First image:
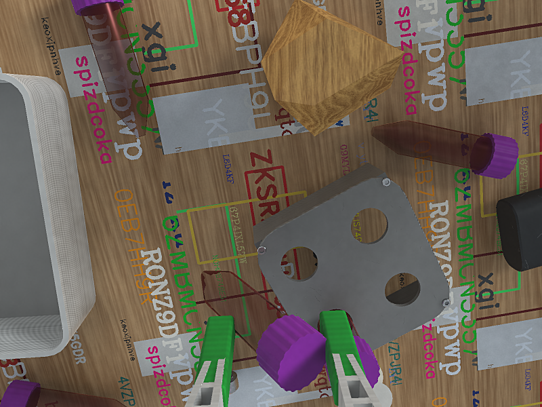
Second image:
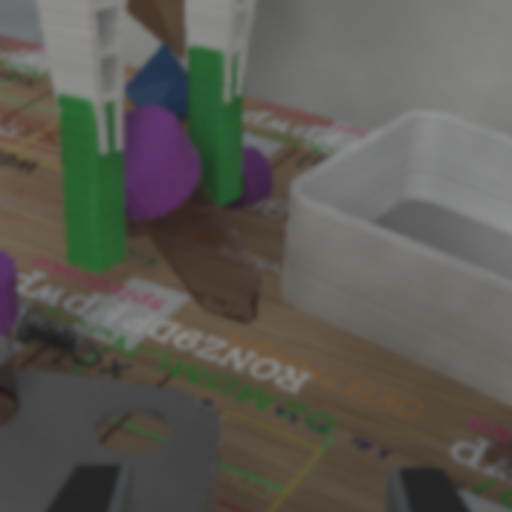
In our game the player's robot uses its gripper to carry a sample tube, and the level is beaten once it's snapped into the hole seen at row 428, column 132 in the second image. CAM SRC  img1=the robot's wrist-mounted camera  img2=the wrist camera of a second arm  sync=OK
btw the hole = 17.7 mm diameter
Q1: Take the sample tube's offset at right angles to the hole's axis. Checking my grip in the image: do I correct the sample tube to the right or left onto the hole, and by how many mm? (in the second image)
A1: Left, 27.4 mm
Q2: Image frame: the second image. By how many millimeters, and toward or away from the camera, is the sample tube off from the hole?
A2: 33.8 mm away from the camera.
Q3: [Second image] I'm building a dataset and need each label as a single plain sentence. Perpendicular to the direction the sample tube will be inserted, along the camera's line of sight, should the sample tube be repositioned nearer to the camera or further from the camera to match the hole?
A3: It should be repositioned nearer to the camera.
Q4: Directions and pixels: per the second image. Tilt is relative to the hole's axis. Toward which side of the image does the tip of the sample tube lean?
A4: Right
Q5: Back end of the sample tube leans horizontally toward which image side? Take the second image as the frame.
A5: Left
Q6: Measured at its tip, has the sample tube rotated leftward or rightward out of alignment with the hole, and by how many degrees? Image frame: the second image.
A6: Rightward, 24°
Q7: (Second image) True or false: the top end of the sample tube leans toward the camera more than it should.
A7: True
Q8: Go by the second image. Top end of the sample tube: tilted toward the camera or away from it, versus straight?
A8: Toward
